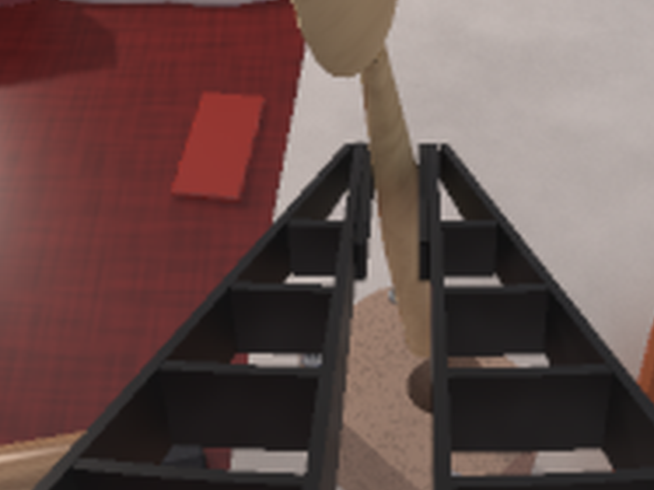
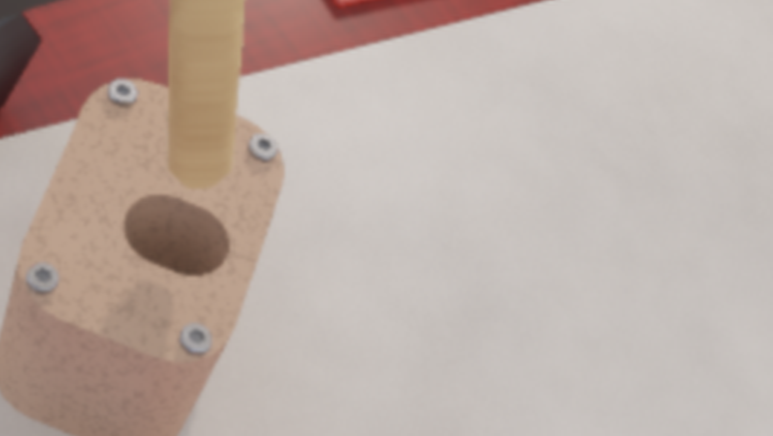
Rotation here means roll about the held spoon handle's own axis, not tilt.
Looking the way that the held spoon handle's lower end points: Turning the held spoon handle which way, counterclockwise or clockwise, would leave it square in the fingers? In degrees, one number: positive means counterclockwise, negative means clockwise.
24
